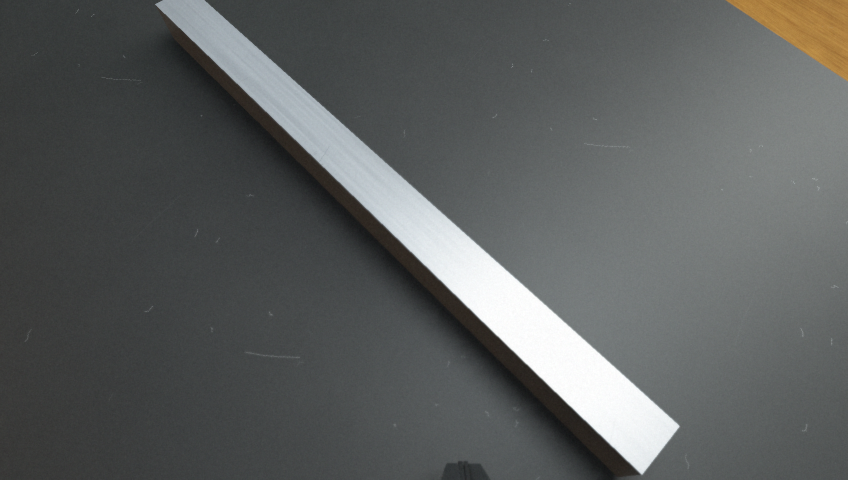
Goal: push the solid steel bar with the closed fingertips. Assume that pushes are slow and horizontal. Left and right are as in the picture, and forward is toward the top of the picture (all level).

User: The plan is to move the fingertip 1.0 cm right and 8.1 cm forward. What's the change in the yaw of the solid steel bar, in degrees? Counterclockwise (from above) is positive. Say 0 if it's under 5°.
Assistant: 15
